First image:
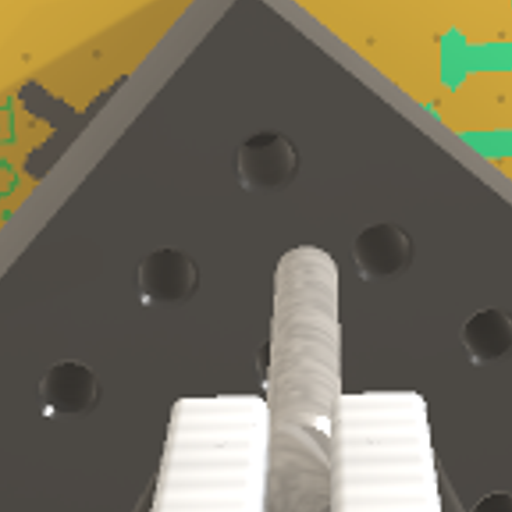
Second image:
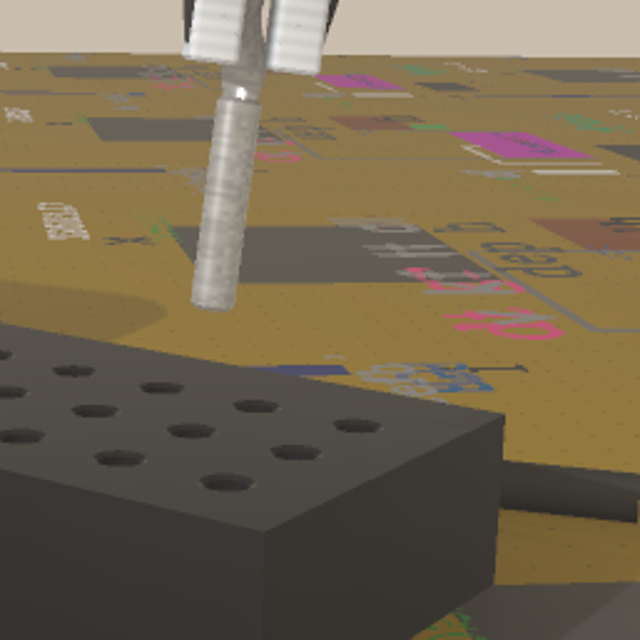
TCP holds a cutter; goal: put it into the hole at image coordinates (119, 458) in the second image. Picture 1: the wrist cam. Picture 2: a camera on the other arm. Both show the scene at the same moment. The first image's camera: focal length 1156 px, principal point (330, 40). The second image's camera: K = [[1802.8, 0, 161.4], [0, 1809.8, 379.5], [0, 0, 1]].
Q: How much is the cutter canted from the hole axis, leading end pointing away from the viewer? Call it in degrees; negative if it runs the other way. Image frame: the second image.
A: -4
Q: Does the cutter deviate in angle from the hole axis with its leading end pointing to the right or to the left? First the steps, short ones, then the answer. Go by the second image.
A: Leading end at (211, 308)
30 mm back along its center line: (244, 67)
If it were straight, that would be at (217, 66)
The difference has a component of 26.8 px to the right
At about 8.17 px/mm, that's 26.8 / 8.17 = 3.3 mm
Its tail end leans asin(3.3 / 30) = 6° that way, so its leading end points to the left
Final answer: Left
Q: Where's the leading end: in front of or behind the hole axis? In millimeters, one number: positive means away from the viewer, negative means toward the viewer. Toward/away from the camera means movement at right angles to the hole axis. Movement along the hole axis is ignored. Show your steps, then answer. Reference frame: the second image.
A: The second image: leading end at (211, 308), hole at (119, 458)
The first image: leading end at (306, 271), hole at (381, 252)
Let g be the gap along the axis, d the offset away from the second image's camera, and s the offset to the right in the second image
s ≈ 11.5 mm
In the second image it looks 18.9 mm out along the axis: 0.96 g + 0.29 d - 0.01 s = 18.9
In the first image it looks -1.1 mm out along the axis: 0.42 g + 0.8 d - 0.43 s = -1.1
Solving: g = 21.8 mm, d = -6.6 mm
Final answer: -6.6
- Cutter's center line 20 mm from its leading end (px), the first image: (304, 398)
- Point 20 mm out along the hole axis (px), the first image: (417, 335)
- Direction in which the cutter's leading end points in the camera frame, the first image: [-0.01, -0.28, 0.96]
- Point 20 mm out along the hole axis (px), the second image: (121, 310)
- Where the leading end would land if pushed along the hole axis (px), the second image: (207, 475)
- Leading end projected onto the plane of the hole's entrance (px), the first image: (285, 189)
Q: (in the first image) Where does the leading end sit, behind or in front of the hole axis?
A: In front
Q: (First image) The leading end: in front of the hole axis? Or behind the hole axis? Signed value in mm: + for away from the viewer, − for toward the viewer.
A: -10.9
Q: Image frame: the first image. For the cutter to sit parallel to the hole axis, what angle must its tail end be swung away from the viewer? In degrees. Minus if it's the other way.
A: -1
